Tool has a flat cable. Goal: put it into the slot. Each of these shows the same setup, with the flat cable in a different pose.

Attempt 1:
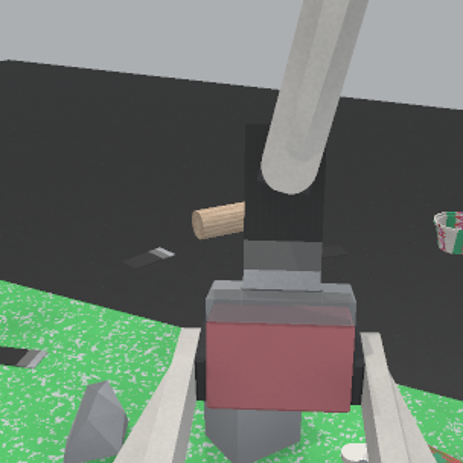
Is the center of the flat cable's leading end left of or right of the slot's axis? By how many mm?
0 mm

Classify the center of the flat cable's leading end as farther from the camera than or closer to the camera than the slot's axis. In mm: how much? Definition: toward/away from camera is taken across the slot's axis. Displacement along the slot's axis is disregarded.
0 mm

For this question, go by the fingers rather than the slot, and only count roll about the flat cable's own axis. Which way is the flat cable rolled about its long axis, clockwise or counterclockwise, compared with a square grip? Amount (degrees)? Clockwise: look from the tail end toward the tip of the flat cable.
0°

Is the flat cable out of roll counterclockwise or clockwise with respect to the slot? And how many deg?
0°

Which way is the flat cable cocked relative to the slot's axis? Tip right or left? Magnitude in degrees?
0°

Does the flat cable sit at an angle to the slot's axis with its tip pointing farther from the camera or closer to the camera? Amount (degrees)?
0°

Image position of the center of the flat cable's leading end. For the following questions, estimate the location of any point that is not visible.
(281, 289)

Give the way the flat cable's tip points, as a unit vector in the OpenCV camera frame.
[-0.02, 0.96, 0.28]

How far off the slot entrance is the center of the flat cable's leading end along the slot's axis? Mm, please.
0 mm

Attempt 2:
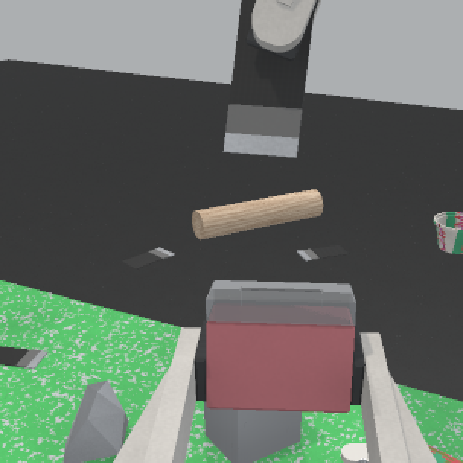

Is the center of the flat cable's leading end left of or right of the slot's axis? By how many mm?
Left, 5 mm

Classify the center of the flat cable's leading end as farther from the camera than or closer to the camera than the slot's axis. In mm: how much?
Farther, 12 mm

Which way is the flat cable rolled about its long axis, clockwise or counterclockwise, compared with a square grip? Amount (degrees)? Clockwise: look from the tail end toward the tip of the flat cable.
Clockwise, 12°

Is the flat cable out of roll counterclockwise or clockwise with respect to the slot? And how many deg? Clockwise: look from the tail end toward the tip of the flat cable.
Clockwise, 12°

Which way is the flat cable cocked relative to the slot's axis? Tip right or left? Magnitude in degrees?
Left, 6°

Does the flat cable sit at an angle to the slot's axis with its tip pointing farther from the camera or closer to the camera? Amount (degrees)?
Closer, 14°

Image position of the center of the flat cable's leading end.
(259, 154)

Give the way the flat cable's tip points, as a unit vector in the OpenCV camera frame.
[-0.12, 0.99, 0.05]

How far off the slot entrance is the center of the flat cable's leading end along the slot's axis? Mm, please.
26 mm

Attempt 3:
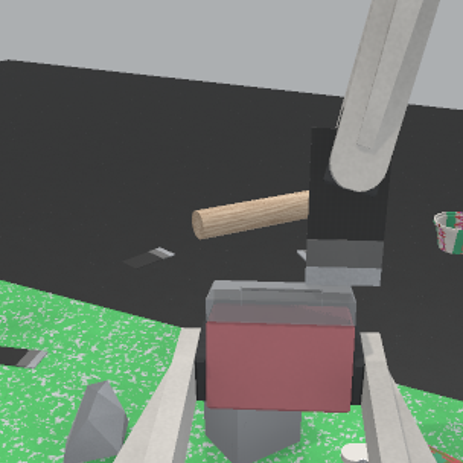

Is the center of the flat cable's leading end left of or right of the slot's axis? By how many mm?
Right, 13 mm

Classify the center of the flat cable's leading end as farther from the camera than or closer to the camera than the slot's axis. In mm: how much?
Farther, 6 mm

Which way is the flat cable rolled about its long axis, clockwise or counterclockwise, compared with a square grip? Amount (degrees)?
0°

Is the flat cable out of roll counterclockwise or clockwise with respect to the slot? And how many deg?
0°

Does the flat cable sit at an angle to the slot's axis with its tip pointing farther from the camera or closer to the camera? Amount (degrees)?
Farther, 10°

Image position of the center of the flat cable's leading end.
(342, 284)

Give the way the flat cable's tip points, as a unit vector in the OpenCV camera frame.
[-0.02, 0.90, 0.45]

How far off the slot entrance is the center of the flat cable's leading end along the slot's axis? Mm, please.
0 mm
